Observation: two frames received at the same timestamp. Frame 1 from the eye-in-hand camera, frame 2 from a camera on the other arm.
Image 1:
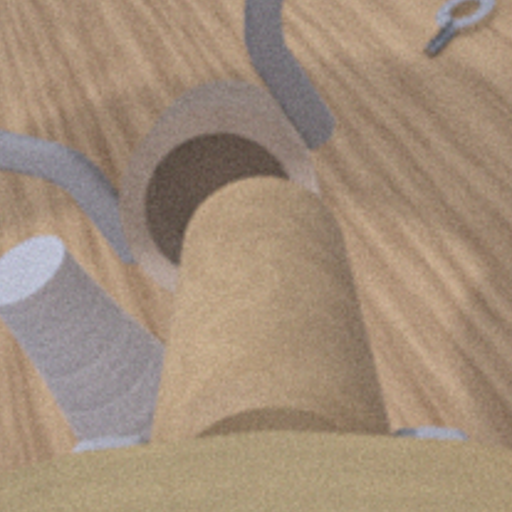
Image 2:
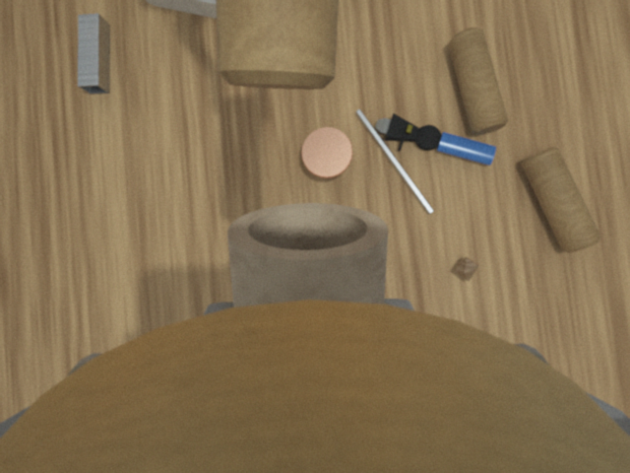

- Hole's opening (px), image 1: [220, 208]
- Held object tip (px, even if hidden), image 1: [263, 250]
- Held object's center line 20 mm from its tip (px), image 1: [266, 306]
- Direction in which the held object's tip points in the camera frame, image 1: [-0.03, -0.35, 0.94]
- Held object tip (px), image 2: [276, 86]
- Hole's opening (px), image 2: [307, 226]
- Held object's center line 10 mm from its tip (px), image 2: [277, 29]
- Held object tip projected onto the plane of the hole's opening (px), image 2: [282, 220]
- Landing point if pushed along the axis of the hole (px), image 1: [263, 211]
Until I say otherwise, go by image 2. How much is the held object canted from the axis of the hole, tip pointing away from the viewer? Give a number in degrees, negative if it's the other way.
-5
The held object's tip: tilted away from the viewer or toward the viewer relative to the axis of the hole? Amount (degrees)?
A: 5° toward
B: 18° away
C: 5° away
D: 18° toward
A
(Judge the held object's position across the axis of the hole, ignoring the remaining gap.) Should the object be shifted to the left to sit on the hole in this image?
No
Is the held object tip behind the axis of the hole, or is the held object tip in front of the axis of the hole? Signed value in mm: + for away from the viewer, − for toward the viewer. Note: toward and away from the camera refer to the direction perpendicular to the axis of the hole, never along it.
4.4
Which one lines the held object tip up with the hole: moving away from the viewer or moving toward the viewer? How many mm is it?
4.4 mm toward
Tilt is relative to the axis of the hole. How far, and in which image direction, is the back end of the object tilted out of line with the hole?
3° to the right
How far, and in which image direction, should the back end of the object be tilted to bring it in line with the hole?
3° to the left
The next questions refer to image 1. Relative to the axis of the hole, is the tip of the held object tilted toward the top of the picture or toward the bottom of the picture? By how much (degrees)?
6° up
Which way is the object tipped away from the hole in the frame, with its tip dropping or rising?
rising
